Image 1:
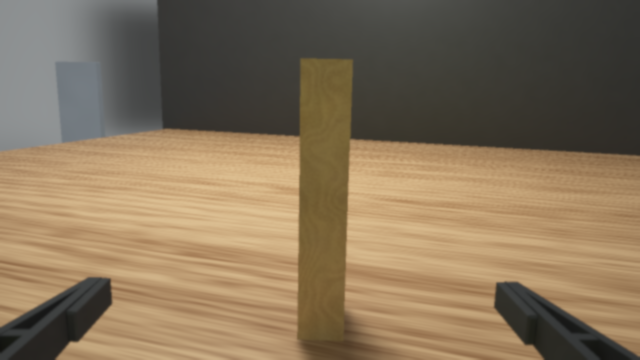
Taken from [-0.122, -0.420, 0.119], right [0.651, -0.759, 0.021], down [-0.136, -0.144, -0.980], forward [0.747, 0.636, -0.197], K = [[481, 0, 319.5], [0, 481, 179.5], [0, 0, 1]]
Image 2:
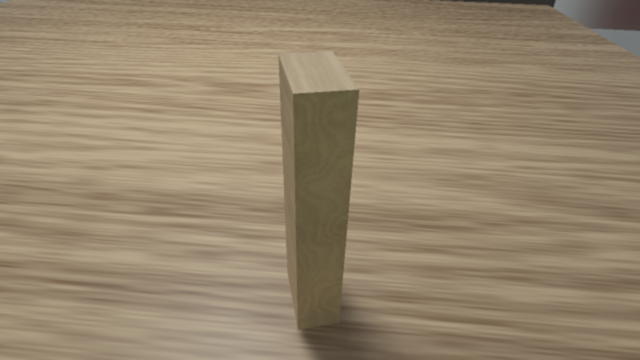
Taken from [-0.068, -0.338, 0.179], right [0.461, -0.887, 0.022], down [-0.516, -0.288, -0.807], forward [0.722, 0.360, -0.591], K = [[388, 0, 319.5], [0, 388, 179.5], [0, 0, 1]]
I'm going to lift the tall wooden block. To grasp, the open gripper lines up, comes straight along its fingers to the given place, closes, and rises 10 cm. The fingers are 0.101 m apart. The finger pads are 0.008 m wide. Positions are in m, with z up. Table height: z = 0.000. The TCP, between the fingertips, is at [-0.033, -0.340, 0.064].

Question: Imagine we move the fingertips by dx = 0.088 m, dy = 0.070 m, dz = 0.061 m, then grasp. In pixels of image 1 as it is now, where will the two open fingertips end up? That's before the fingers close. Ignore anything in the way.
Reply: [215, 66] and [431, 71]

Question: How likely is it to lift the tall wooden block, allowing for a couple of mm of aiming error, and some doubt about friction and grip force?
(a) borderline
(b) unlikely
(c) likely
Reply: c

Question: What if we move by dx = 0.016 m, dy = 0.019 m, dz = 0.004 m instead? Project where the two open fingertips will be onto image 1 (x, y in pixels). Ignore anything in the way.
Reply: [130, 246] and [454, 250]

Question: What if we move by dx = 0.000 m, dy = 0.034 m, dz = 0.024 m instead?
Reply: [52, 182] and [391, 188]

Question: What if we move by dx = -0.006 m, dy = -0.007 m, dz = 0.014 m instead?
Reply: [98, 252] and [517, 257]

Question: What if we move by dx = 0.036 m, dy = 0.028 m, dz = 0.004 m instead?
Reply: [171, 224] and [455, 228]

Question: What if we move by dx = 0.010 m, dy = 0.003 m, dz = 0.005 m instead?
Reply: [140, 259] and [499, 263]

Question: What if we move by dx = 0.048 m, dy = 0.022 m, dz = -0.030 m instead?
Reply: [214, 309] and [478, 311]

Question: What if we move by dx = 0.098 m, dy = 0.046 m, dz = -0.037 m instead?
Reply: [266, 272] and [470, 275]

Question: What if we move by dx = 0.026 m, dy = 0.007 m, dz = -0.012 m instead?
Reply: [184, 293] and [498, 296]
